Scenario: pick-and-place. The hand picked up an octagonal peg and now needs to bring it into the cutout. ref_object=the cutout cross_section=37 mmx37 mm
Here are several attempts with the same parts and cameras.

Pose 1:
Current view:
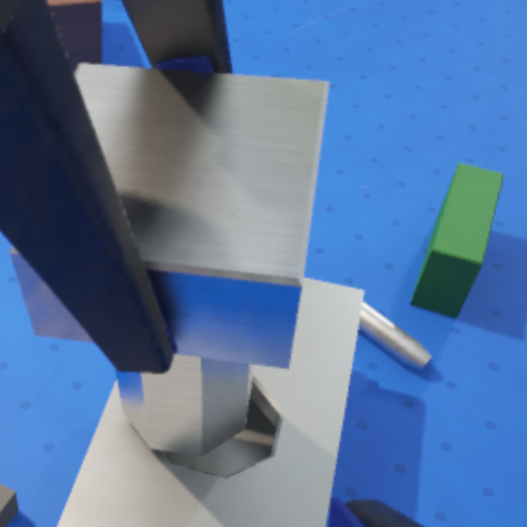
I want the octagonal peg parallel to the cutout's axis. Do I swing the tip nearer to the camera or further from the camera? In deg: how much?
nearer, 9 degrees
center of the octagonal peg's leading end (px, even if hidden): (187, 400)
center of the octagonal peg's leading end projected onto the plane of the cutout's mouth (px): (186, 410)

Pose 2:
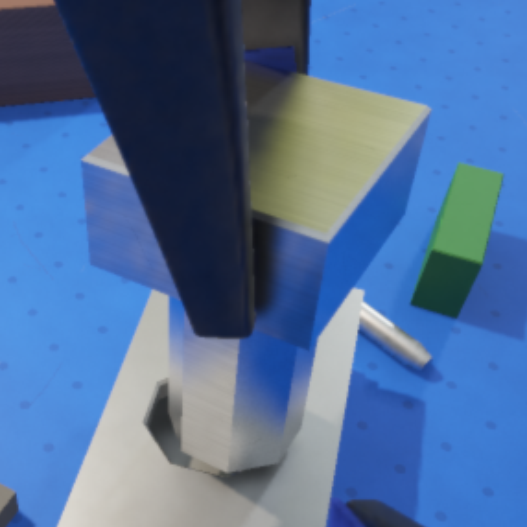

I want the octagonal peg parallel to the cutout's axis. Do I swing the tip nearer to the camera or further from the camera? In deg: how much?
further, 3 degrees
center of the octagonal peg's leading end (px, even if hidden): (233, 422)
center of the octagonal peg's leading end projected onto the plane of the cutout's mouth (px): (233, 426)

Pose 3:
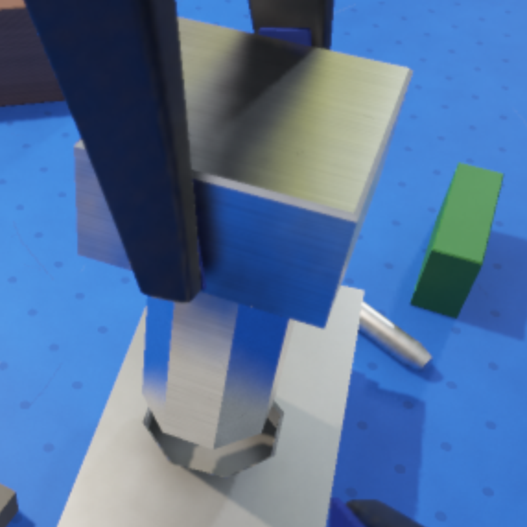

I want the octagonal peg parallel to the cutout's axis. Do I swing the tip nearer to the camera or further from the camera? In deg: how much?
0 degrees
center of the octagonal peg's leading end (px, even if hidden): (208, 396)
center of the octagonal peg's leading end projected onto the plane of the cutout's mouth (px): (205, 415)

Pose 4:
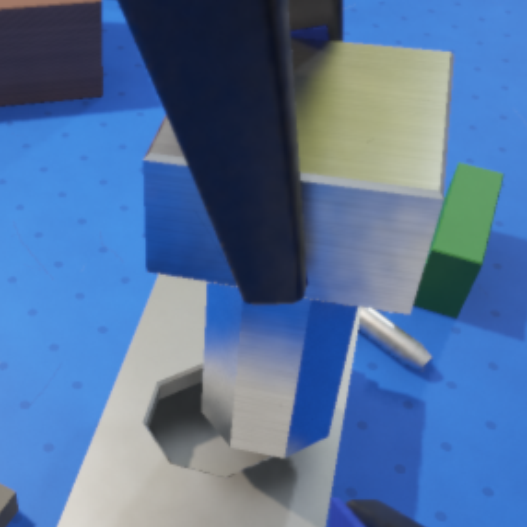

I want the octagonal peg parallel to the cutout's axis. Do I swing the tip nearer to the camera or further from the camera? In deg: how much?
further, 2 degrees
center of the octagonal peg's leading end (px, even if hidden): (268, 407)
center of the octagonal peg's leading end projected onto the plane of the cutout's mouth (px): (263, 426)

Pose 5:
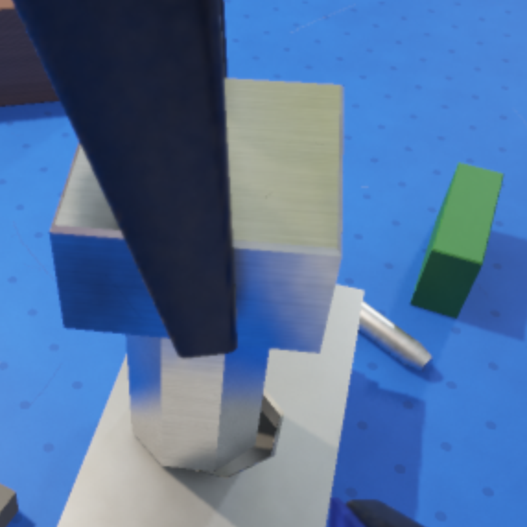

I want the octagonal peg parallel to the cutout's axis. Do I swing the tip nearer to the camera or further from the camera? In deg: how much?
nearer, 2 degrees
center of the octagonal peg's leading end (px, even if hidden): (195, 419)
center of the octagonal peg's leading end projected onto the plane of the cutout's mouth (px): (195, 422)

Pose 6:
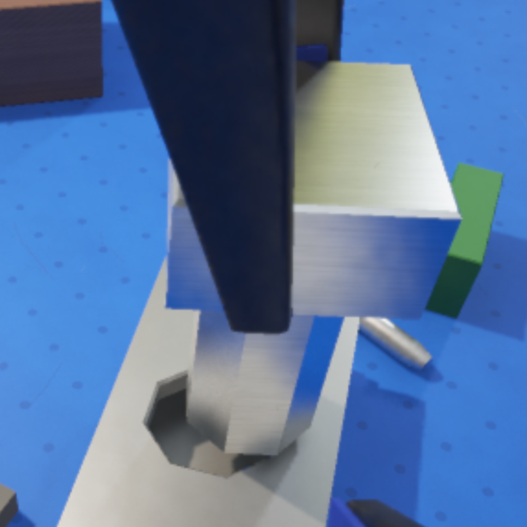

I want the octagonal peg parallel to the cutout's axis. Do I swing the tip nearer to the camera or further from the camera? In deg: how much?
0 degrees
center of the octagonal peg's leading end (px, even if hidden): (246, 406)
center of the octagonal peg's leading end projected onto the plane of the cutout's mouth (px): (245, 412)

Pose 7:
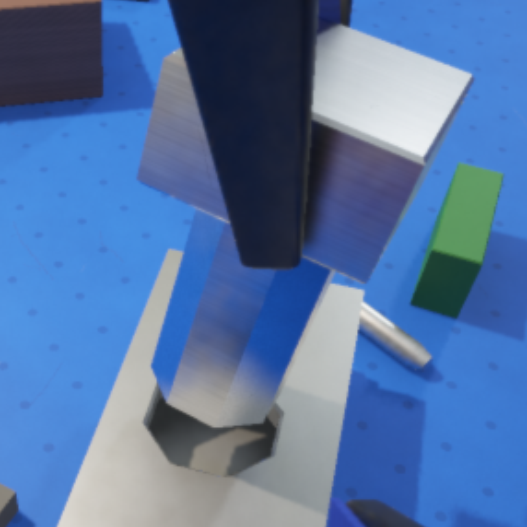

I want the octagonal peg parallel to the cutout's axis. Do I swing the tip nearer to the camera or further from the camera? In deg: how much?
further, 8 degrees
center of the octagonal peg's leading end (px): (214, 382)
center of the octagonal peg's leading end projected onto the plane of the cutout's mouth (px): (210, 406)

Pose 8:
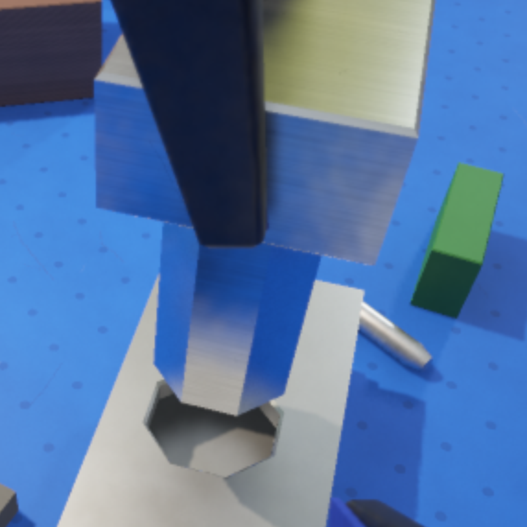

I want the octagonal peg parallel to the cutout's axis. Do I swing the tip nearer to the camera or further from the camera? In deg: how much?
0 degrees
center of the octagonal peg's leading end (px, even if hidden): (223, 362)
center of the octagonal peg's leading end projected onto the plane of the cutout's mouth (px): (213, 417)
